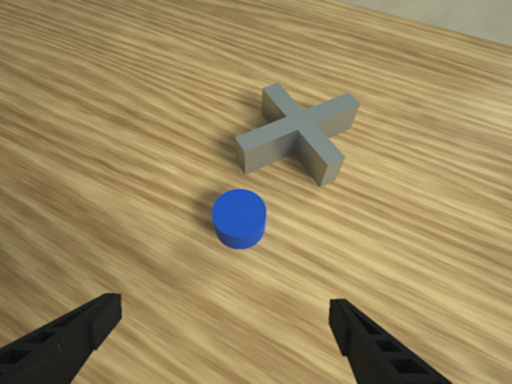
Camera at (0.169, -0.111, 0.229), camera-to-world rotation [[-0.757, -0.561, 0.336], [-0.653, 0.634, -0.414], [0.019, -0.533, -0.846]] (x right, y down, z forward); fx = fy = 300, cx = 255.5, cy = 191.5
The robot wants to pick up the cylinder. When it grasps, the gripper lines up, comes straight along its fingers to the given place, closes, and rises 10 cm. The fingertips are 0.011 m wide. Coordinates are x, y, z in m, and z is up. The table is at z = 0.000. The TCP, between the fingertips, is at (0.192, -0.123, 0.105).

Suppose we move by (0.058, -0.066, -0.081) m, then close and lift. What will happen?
It's held firmly, and lifts cleanly.

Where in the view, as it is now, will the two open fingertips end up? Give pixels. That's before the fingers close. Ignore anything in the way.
(184, 209) and (289, 211)

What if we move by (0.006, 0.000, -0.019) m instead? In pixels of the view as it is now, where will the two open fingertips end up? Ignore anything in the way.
(127, 305) and (306, 310)

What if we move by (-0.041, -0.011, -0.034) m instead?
(224, 364) and (402, 368)

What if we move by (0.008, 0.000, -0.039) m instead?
(140, 311) and (298, 315)
